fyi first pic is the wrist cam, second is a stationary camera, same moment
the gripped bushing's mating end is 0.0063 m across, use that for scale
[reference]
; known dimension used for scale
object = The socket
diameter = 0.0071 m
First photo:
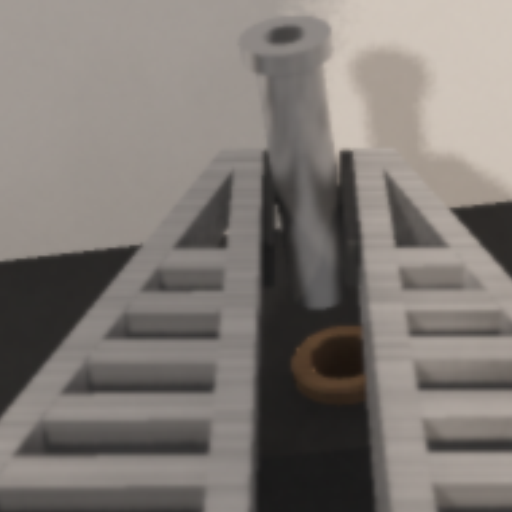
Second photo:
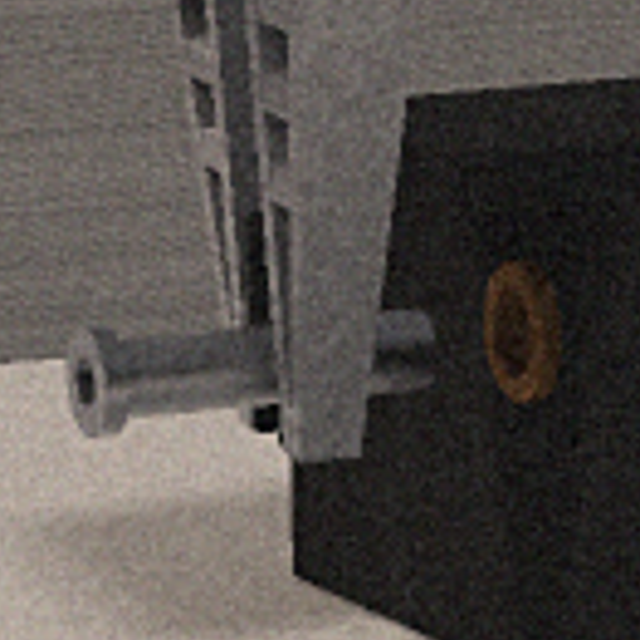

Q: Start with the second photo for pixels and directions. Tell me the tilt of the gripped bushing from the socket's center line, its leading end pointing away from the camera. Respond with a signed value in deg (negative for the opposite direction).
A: 0

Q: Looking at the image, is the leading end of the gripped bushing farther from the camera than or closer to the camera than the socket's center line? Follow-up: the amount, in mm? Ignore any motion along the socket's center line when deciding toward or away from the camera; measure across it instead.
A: closer, 1.3 mm

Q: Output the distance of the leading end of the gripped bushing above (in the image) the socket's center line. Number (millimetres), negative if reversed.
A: -0.6

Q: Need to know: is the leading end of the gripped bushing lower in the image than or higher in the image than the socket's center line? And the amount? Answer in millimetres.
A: lower, 0.6 mm

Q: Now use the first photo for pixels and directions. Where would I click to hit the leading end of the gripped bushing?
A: [321, 290]

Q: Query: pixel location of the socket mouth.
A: [343, 355]

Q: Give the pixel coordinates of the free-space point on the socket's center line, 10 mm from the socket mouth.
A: [333, 279]

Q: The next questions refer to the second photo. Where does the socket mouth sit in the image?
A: [510, 332]

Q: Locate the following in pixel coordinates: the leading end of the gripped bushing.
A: [420, 348]

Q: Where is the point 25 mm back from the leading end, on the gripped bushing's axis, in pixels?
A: [131, 378]

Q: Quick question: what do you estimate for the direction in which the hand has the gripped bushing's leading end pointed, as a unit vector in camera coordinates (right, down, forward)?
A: [0.91, -0.16, 0.37]

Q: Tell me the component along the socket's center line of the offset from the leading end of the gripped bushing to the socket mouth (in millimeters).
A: 8.6 mm

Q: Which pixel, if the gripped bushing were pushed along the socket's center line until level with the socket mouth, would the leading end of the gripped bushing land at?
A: [517, 338]

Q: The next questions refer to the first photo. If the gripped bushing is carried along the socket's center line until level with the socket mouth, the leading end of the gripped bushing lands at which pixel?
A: [330, 355]
